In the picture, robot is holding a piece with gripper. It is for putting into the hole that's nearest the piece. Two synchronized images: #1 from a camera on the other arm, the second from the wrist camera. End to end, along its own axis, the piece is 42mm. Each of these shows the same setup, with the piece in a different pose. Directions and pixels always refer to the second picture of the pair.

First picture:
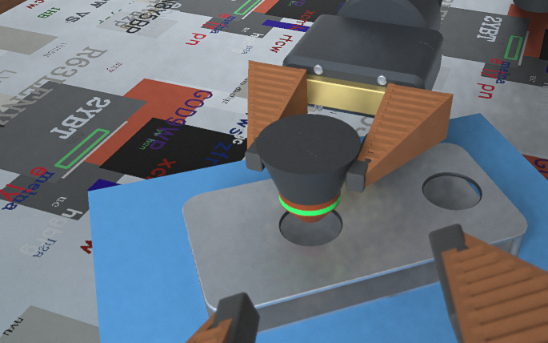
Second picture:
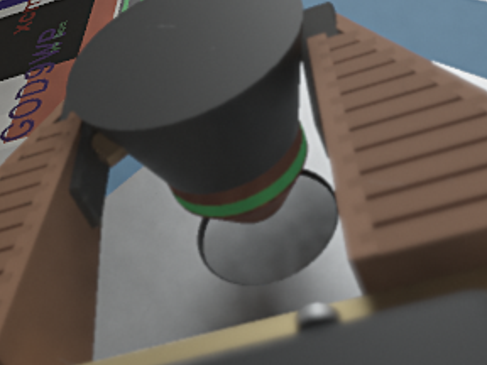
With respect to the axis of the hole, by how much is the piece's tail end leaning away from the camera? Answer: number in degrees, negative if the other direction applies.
0

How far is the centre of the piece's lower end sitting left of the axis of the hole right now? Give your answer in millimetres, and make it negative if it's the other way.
0

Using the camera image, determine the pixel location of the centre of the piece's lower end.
[255, 198]

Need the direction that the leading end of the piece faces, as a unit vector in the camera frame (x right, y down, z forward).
[0.36, 0.81, 0.46]

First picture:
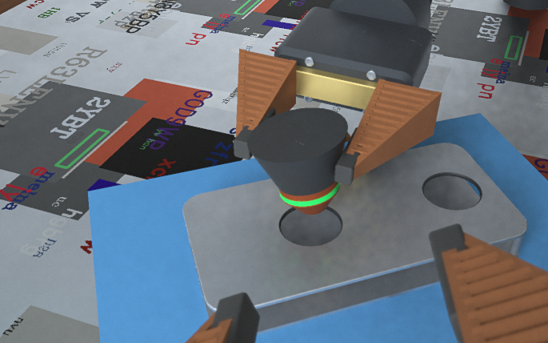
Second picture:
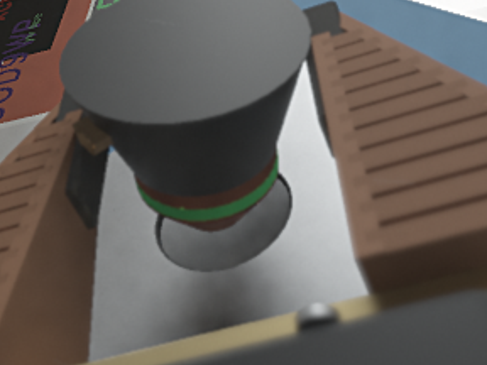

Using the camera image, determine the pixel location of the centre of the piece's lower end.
[214, 207]

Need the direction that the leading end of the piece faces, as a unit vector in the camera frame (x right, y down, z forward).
[0.14, 0.86, 0.49]

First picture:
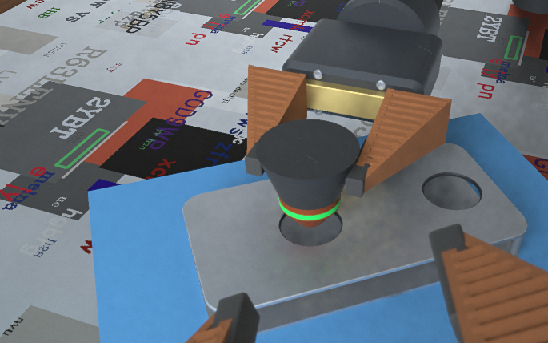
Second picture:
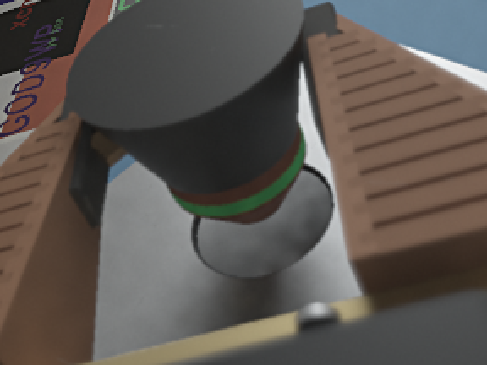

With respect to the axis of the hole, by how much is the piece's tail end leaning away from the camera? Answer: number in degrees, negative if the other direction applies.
0

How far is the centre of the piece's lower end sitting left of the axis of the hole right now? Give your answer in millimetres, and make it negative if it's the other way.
0

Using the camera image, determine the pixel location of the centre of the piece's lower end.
[253, 199]

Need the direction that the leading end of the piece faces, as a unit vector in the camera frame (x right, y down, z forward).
[0.35, 0.82, 0.46]
